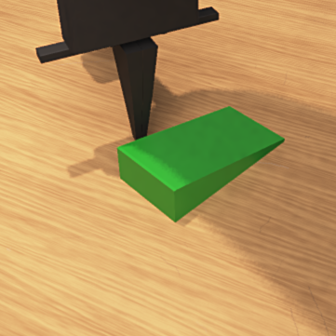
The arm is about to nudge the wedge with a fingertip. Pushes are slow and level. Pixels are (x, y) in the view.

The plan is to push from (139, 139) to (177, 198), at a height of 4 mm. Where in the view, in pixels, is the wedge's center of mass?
(190, 159)

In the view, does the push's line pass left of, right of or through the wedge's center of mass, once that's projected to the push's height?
Left of it

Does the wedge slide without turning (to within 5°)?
No.
